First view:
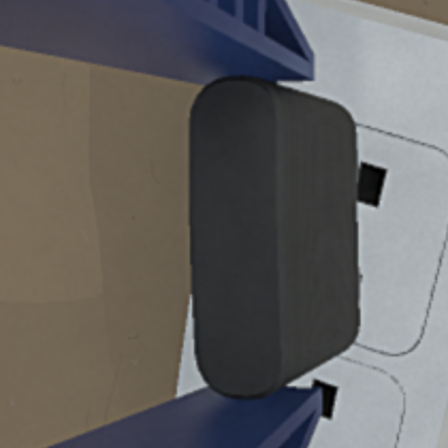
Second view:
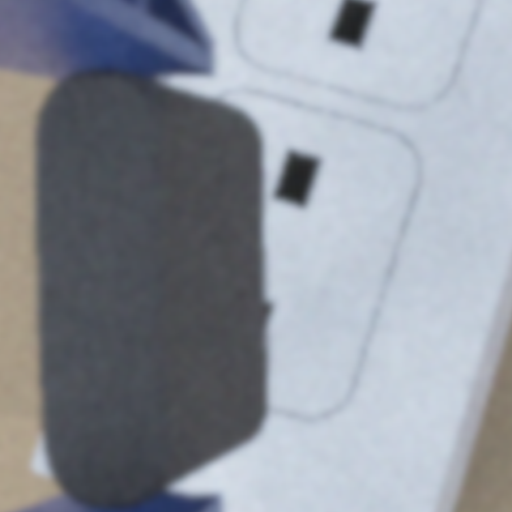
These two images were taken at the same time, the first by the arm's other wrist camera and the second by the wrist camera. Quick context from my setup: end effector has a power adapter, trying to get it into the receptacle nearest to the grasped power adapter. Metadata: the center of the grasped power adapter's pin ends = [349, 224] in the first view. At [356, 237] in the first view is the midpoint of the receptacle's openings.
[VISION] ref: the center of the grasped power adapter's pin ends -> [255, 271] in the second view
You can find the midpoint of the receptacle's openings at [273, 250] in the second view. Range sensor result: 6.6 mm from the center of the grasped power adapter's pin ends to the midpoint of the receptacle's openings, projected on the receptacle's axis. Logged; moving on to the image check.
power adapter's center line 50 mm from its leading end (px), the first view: [254, 236]
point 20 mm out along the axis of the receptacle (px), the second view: [242, 226]
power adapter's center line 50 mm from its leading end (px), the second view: [124, 287]
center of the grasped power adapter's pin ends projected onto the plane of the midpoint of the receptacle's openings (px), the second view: [265, 277]
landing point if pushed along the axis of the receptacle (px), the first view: [360, 217]
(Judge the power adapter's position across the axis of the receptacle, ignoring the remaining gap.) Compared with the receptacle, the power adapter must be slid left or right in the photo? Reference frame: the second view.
Right
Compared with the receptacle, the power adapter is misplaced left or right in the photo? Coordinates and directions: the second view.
Left
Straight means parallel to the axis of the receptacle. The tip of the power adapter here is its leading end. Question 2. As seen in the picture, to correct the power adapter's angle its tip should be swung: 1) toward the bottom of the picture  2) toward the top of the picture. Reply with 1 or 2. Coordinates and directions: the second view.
1
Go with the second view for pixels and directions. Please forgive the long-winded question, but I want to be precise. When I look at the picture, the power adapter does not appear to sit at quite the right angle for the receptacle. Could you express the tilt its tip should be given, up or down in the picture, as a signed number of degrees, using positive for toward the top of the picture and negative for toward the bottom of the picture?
-10°
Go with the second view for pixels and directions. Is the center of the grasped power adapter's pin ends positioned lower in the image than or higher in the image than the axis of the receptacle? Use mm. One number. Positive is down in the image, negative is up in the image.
4.0
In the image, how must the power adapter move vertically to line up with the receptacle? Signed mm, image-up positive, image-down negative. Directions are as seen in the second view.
+4.0 mm
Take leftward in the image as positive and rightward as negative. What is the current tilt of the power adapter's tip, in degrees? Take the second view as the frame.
-3°
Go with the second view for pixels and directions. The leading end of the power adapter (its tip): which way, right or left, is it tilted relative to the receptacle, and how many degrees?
Right, 3°
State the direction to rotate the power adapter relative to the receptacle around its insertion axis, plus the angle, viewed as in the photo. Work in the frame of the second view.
clockwise, 17°
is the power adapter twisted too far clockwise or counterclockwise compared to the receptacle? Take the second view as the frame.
counterclockwise
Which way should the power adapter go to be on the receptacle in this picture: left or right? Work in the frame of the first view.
left
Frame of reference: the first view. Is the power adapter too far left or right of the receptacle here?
right
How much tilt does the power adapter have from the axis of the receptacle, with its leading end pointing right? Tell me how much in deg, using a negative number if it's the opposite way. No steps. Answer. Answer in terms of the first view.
-3
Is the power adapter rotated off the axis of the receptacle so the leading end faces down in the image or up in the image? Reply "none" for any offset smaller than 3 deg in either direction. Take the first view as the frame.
down
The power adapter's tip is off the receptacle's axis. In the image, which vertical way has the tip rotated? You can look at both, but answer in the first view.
Down
